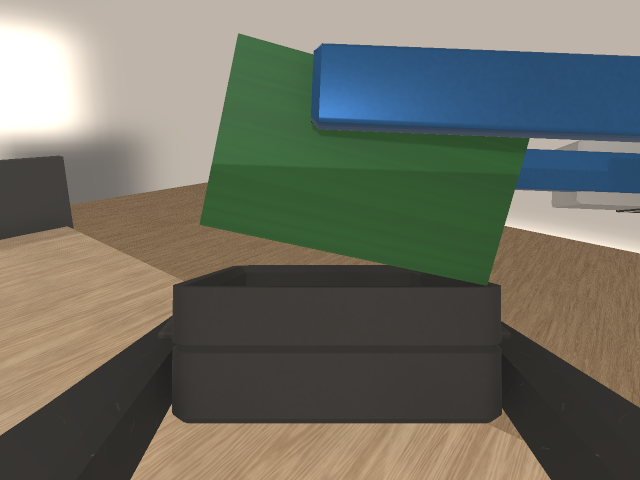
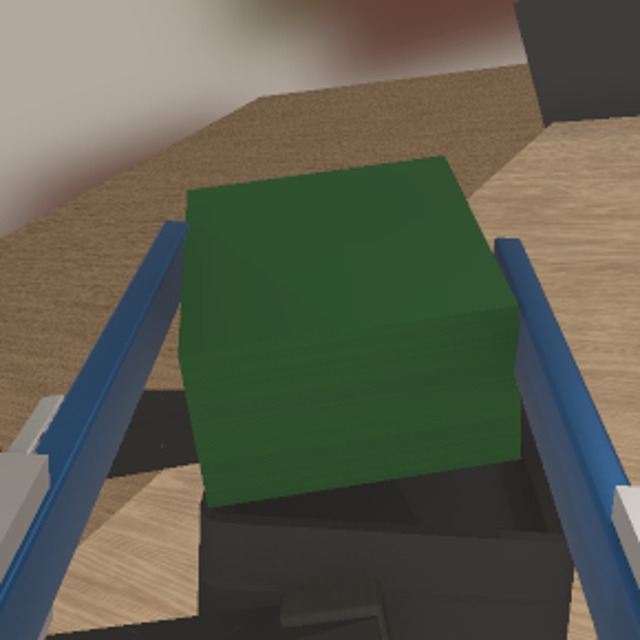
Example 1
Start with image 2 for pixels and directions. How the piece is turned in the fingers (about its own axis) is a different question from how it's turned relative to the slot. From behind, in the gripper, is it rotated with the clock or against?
against
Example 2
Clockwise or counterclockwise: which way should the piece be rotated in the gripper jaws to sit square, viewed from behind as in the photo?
Clockwise
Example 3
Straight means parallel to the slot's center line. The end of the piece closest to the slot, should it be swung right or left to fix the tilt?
It should be swung left.
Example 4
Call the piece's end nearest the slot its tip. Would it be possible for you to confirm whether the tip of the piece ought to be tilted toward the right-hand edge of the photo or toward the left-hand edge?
It ought to be tilted toward the left-hand edge.
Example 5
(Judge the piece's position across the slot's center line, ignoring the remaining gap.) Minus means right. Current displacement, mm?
7.4 mm
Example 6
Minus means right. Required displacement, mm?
-7.4 mm
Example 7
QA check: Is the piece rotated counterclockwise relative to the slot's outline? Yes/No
Yes
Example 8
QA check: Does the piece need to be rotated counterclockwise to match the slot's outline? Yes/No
No
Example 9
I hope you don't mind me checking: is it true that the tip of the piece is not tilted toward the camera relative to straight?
Yes
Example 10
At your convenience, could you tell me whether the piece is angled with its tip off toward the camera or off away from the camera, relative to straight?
Away
